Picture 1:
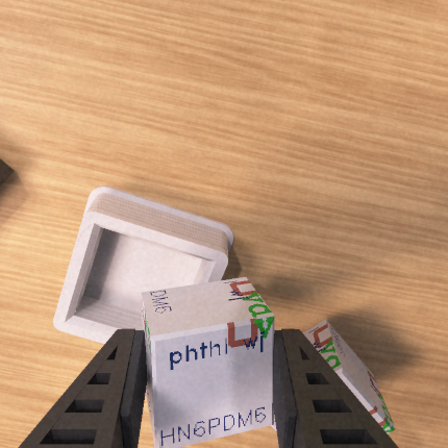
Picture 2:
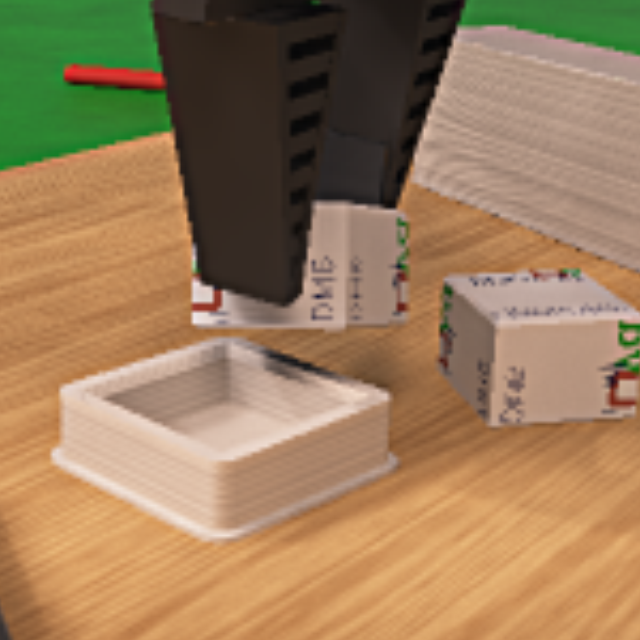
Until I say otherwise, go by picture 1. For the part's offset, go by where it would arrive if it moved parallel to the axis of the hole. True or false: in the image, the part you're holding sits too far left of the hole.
False
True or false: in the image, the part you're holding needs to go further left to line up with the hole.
True
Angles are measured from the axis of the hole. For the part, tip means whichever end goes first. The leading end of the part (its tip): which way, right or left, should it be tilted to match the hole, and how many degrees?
Right, 14°
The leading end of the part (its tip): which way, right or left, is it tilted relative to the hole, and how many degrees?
Left, 14°
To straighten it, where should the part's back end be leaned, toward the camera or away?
It should be leaned away from the camera.
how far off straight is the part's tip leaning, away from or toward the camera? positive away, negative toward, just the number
+12°
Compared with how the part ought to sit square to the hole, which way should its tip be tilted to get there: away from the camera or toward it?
Toward it
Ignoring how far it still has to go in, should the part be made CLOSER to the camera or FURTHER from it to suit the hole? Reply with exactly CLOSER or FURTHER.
CLOSER
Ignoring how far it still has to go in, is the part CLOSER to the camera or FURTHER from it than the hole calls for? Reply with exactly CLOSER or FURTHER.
FURTHER
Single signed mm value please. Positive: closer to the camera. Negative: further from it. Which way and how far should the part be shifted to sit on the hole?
3.9
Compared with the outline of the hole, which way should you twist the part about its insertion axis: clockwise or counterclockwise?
Twist it clockwise.
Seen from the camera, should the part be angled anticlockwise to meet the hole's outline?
No
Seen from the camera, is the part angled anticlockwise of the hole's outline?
Yes
